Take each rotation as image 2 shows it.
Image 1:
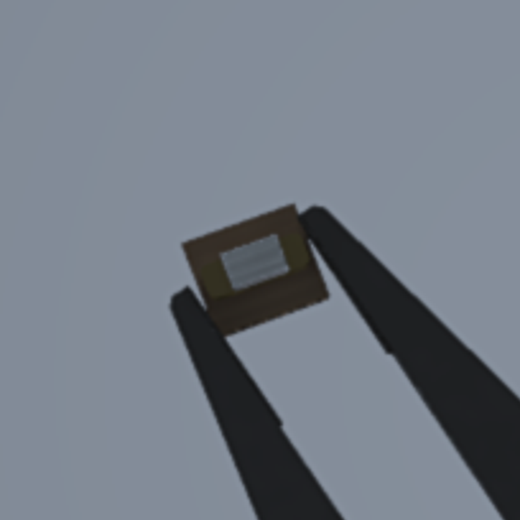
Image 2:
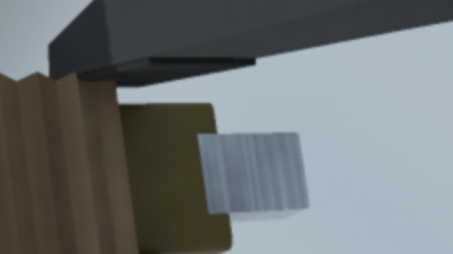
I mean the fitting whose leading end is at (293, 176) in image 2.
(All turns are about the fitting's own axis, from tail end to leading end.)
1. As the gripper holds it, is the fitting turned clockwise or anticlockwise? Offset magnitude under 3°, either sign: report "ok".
anticlockwise
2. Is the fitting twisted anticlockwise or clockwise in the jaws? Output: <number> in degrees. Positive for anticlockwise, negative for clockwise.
13.0
